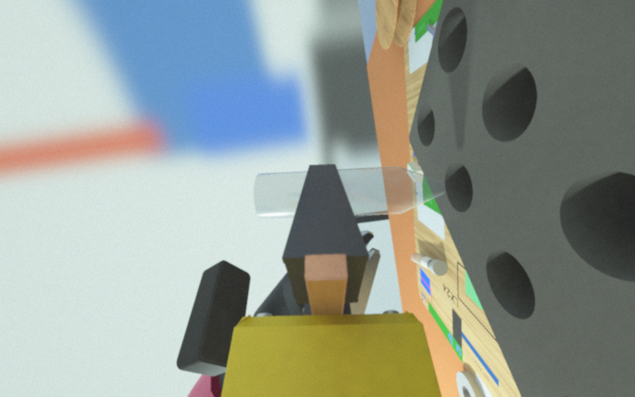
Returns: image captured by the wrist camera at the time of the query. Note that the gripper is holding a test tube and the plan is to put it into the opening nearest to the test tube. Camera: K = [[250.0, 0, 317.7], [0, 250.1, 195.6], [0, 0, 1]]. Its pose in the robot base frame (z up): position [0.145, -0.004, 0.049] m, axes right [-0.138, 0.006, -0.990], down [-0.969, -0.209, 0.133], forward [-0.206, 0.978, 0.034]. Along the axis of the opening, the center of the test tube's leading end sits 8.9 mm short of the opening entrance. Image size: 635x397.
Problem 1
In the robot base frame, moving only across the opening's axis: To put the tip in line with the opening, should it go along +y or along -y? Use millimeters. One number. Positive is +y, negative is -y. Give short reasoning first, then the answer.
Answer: Move toward the bottom of the picture ≈ 0.5 mm, along [-0.97, -0.24, 0.00]
Move to the far side ≈ 2.8 mm, along [-0.24, 0.97, 0.00]
y: 0.5 × -0.24 + 2.8 × 0.97 = 2.6 mm
So: 2.6
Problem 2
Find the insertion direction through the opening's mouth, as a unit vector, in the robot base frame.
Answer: [0.00, 0.00, -1.00]
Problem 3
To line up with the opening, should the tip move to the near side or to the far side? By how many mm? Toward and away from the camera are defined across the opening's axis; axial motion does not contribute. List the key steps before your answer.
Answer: Tip at [442, 187], opening at [457, 186]
Gap along the axis ≈ 8.9 mm
Pushed straight in, it lands at [460, 185]
Its miss has a component of 2.9 px to the near side
Scale that way ≈ 1.03 px/mm
Offset = 2.9 / 1.03 = 2.8 mm
So: 2.8 mm to the far side
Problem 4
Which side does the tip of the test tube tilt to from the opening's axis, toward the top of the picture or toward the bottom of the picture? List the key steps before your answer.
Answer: Tip at [442, 187]
50 mm back along its center line: [343, 192]
If it were straight, that would be at [344, 201]
The difference has a component of 8.5 px toward the top of the picture
At about 1.94 px/mm, that's 8.5 / 1.94 = 4.4 mm
Its rear end leans asin(4.4 / 50) = 5° that way, so its tip points toward the bottom of the picture
So: down
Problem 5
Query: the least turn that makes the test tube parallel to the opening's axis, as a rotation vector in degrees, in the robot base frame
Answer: [2, -5, 0]
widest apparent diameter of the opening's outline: 51 px
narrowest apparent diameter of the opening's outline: 27 px
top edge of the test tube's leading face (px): [442, 181]
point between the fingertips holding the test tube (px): [323, 187]
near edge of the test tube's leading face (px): [445, 187]
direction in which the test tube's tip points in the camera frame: [1.00, -0.05, -0.06]
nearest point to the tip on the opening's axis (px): [440, 189]
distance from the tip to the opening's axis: 2.9 mm
